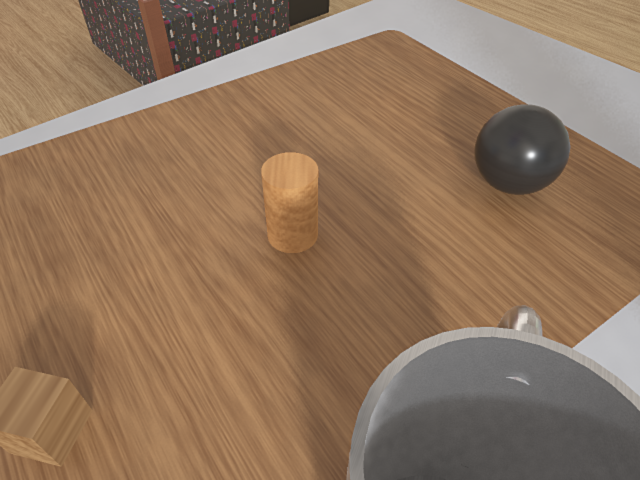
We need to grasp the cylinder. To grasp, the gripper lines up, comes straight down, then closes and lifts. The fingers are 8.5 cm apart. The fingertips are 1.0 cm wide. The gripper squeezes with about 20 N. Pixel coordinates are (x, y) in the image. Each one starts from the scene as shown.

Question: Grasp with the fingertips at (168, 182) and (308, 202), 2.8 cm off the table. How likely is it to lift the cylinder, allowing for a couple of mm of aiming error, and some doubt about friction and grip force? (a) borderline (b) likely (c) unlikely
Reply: c

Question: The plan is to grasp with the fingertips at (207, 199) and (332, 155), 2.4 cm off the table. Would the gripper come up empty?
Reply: Yes

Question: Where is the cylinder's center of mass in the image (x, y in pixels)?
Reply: (291, 204)

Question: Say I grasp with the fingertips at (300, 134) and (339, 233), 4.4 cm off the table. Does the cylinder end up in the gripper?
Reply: No

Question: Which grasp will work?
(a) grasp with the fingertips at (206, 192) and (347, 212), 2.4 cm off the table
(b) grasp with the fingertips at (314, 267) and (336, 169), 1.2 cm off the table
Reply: (a)

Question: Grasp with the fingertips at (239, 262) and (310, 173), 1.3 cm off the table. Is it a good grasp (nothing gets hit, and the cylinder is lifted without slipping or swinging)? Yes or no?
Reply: Yes
